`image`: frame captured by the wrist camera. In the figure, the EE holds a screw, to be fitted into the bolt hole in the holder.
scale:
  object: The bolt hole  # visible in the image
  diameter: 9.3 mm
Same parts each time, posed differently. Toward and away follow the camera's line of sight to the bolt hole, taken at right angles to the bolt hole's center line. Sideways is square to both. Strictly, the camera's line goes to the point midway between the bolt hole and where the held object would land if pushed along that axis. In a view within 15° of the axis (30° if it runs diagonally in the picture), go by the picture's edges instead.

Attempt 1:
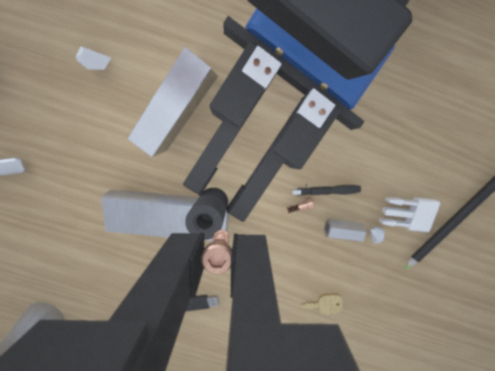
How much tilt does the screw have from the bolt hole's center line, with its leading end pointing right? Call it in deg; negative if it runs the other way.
0
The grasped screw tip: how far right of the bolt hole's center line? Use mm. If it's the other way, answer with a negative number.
11.2
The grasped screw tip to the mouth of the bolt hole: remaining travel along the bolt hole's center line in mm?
12.5 mm

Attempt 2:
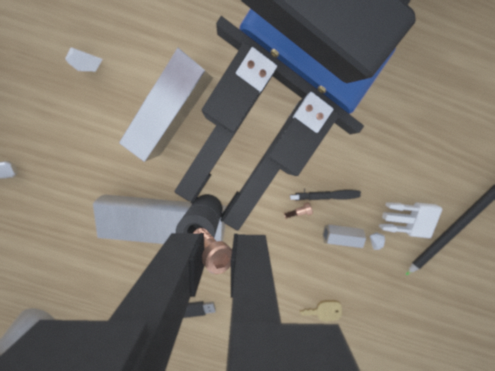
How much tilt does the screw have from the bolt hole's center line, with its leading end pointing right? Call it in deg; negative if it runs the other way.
-26
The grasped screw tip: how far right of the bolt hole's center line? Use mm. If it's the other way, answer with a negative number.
2.7
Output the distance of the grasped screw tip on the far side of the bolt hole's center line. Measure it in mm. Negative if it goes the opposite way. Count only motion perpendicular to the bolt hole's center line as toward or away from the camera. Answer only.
-4.1
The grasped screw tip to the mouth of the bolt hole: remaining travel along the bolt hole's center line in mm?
7.3 mm

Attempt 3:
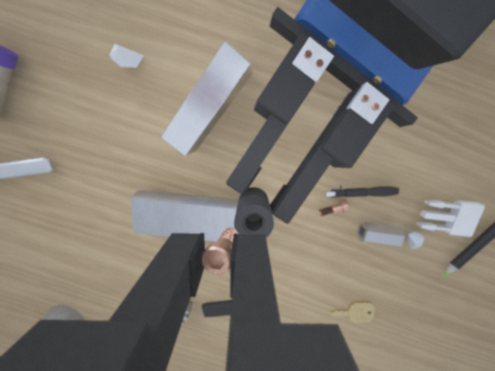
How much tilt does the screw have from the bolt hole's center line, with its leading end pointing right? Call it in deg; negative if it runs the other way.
8
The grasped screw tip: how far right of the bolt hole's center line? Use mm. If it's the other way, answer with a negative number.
-11.1
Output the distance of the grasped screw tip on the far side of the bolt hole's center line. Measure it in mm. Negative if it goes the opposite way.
5.0
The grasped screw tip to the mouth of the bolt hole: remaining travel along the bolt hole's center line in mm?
4.8 mm

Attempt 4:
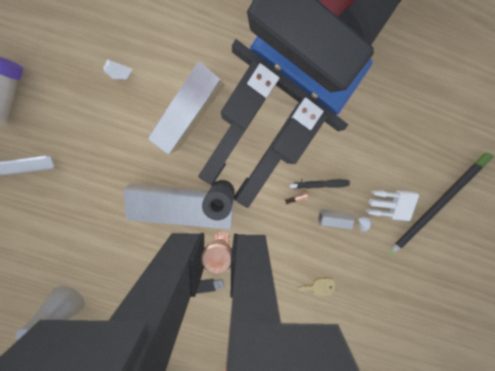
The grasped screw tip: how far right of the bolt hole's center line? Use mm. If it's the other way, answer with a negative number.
8.4
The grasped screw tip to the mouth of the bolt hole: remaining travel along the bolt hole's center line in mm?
44.4 mm

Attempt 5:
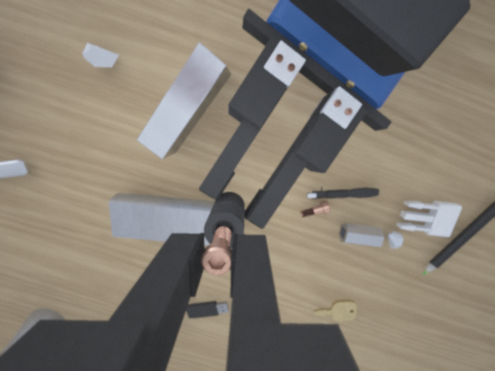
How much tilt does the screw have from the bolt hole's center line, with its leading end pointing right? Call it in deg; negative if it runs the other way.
0
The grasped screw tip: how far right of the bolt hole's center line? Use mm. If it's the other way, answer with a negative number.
0.0
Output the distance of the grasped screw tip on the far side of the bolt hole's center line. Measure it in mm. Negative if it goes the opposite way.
0.0
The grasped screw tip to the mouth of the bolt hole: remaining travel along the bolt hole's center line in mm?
2.4 mm

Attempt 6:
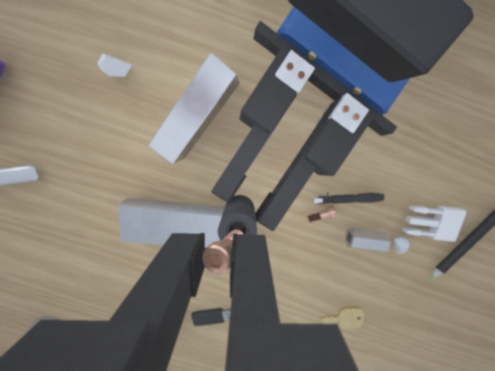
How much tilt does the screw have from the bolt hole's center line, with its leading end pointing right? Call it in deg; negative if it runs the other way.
17
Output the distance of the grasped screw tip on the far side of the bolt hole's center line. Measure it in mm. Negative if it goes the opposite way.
0.3
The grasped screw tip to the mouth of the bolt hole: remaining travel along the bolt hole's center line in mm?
5.4 mm

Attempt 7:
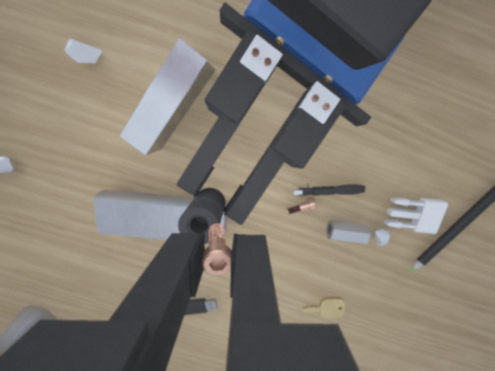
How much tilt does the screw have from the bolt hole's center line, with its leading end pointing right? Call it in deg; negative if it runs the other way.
-10
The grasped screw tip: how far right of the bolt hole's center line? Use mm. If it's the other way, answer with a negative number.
9.2
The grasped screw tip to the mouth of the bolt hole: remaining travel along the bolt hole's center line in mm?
2.9 mm

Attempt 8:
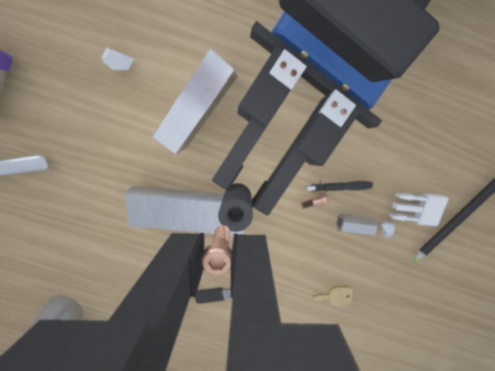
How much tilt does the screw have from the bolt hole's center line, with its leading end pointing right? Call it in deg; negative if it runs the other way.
-1
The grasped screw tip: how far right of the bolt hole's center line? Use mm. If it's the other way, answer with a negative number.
-5.5
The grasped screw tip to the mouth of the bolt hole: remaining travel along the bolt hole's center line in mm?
21.7 mm
